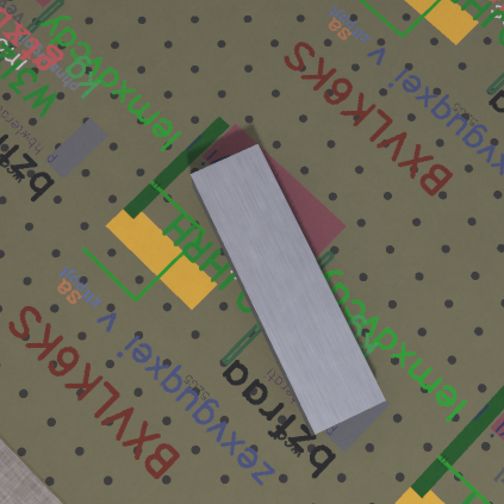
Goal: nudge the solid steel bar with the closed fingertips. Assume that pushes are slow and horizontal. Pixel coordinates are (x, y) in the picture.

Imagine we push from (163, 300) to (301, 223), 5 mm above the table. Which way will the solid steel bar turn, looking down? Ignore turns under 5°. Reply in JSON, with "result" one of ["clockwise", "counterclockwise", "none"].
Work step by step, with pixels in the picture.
In the picture, it goes mostly right.
The center of mass is at (284, 289).
The push's line passes above the center of mass.
Pushing right, above the center of mass, turns it clockwise.
Answer: {"result": "clockwise"}
